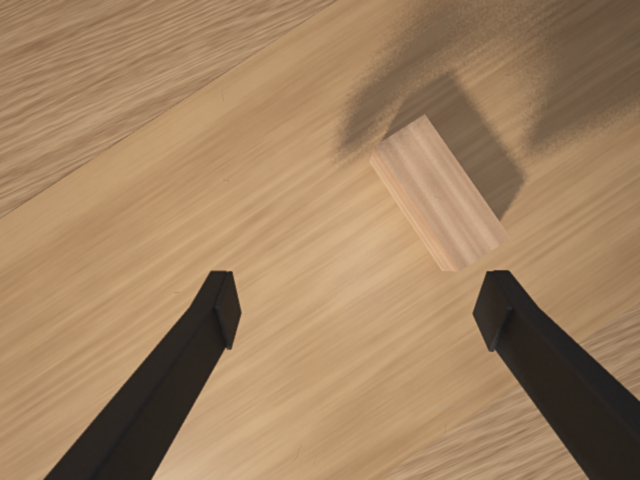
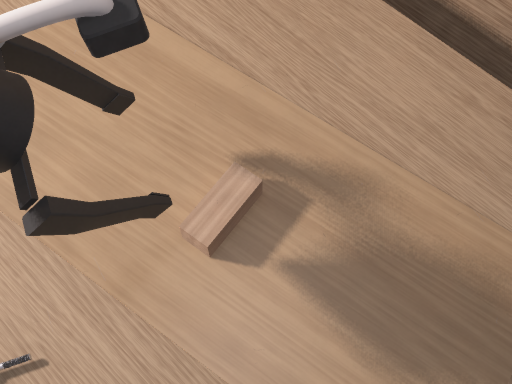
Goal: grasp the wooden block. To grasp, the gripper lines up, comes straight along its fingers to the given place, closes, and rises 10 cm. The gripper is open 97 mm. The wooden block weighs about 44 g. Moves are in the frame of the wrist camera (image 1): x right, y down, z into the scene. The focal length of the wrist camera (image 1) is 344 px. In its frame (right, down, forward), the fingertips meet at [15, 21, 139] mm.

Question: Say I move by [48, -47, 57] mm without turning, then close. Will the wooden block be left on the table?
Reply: No.
